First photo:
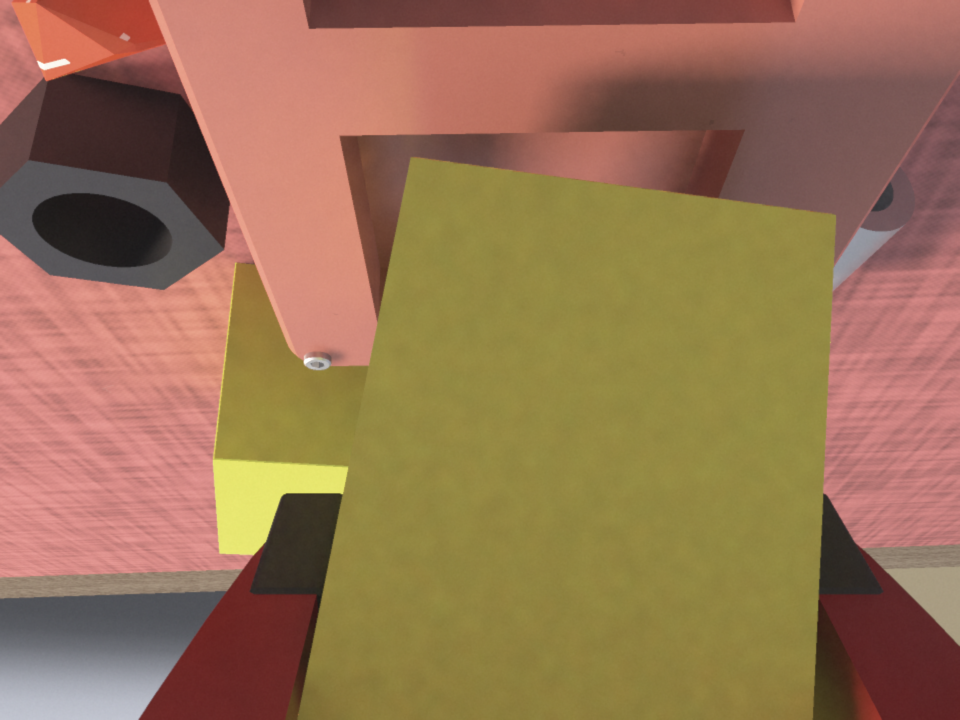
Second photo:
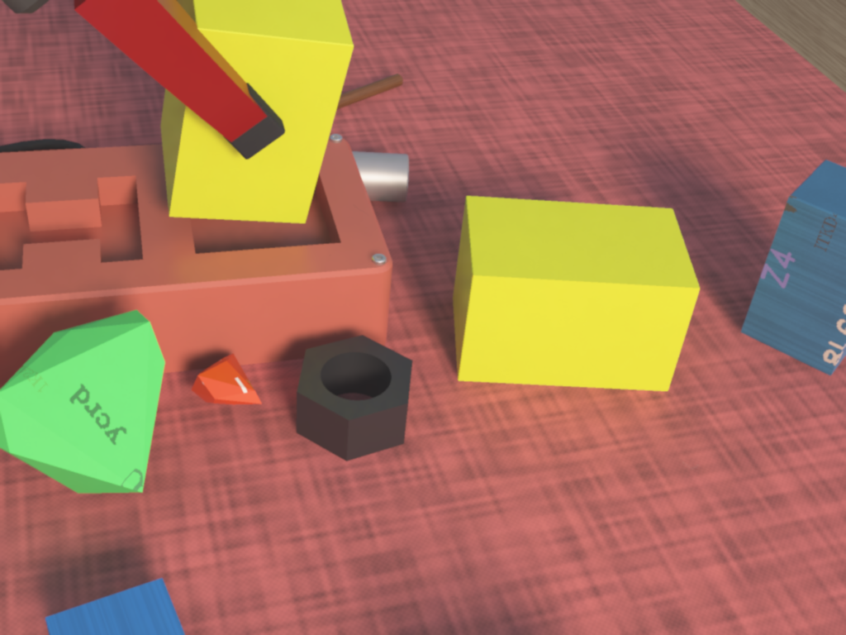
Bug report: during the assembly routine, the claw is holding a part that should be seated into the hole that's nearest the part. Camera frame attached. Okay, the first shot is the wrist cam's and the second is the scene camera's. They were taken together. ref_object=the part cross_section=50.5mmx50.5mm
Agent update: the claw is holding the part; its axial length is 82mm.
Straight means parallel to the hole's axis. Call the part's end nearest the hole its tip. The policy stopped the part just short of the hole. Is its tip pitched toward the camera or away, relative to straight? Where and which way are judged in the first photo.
Its tip is pitched toward the camera.
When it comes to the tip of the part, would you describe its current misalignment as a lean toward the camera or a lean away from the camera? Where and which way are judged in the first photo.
Toward
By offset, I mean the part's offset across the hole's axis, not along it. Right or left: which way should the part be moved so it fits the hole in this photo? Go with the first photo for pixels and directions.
left
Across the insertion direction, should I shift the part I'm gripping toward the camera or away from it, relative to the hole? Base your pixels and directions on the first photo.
I should shift it away from the camera.
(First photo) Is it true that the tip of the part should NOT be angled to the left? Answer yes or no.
no
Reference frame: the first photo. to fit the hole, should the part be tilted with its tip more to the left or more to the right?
left
